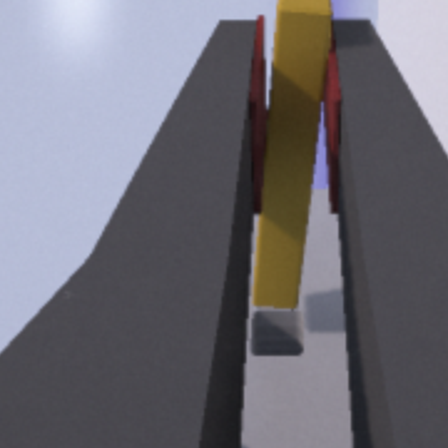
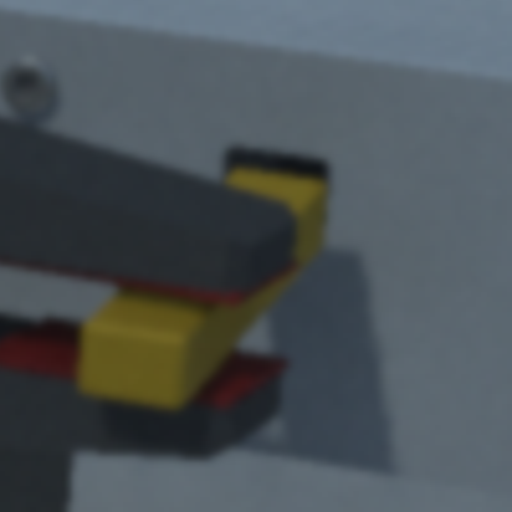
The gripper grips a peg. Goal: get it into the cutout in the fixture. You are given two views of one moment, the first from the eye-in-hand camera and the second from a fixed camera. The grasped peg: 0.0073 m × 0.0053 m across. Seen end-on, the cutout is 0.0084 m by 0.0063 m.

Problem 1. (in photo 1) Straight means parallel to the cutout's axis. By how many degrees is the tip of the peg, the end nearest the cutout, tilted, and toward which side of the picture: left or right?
6° to the left

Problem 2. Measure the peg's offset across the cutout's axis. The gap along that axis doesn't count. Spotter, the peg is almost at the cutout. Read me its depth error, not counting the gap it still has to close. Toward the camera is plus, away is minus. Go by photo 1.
-1.8 mm

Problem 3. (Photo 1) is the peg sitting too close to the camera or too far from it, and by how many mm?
too far from the camera, 1.8 mm

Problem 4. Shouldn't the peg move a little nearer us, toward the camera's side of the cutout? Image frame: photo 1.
Yes
